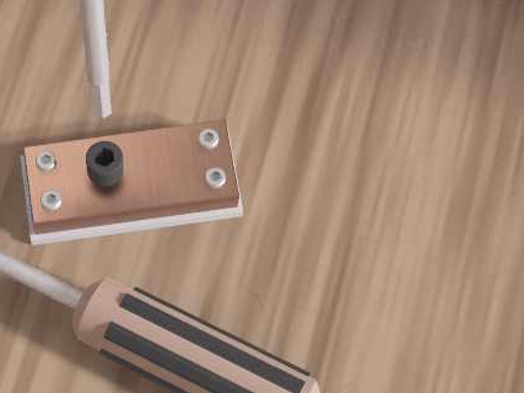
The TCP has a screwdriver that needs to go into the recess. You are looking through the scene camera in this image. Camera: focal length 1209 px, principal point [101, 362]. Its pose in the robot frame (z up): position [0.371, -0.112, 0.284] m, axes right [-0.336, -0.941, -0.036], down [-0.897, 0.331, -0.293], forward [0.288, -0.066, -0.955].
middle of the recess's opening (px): [104, 157]
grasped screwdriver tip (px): [101, 112]
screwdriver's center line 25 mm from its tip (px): [93, 24]
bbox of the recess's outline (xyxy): [94, 147, 114, 166]
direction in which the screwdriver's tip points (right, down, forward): [0.07, 0.61, 0.79]
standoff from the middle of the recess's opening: 22.8 mm
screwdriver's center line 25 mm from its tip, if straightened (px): [97, 55]
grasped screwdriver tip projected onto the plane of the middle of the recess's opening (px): [105, 156]
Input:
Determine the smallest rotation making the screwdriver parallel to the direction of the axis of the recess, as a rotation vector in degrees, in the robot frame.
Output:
[-5, -20, 0]
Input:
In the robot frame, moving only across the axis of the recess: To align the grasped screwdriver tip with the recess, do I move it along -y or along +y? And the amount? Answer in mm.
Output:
+y, 0.2 mm
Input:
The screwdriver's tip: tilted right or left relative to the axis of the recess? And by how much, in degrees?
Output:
right, 1°
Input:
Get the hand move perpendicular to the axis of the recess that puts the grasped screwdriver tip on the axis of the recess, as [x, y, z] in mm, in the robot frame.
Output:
[-0.1, 0.2, 0.0]
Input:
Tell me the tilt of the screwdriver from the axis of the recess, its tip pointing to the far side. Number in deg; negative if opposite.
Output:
-21
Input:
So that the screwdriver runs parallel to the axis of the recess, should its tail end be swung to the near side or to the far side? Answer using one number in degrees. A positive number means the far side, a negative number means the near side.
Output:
-21
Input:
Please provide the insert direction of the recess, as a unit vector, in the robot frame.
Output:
[0.00, 0.00, -1.00]
